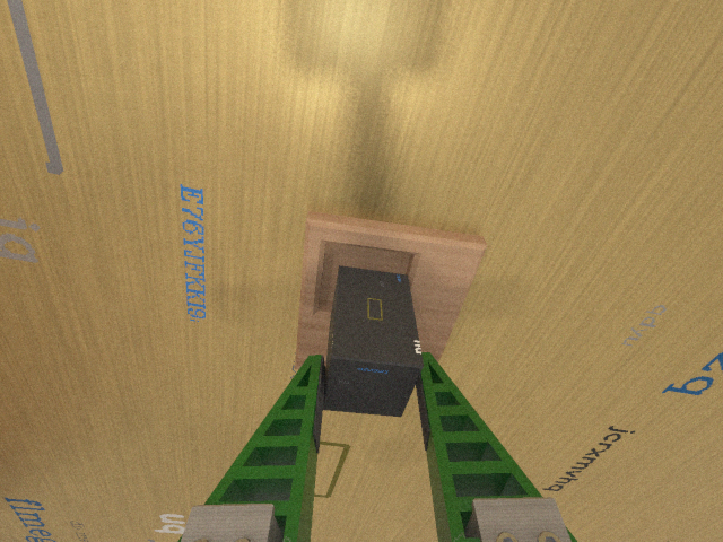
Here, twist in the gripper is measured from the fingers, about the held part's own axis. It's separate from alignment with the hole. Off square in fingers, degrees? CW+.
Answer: +11.5°
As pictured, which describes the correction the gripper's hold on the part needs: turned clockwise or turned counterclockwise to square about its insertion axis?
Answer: It needs to be turned counterclockwise.
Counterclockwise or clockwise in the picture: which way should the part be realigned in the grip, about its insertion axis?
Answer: counterclockwise
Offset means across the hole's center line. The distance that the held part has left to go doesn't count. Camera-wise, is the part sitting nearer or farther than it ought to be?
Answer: farther
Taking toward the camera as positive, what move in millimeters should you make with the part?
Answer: 4 mm
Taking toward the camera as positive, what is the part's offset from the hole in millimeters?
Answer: -4 mm
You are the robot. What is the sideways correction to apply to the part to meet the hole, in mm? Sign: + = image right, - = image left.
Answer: -2 mm
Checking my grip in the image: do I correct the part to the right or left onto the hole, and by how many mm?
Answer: Left, 2 mm
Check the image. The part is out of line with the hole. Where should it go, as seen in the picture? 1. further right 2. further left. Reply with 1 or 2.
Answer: 2
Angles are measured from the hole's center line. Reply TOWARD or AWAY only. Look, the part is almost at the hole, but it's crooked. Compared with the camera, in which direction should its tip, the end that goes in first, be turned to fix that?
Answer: AWAY
